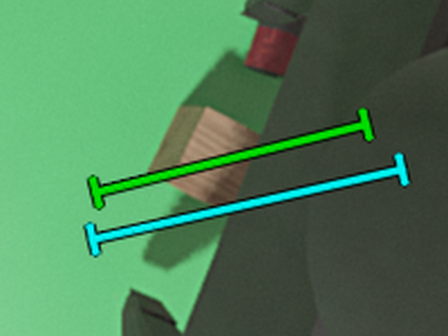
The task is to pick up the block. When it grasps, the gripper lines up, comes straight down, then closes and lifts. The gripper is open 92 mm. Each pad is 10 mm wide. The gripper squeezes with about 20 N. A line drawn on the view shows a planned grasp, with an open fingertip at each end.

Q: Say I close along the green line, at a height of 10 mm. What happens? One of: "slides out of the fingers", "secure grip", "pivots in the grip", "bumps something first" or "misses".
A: secure grip
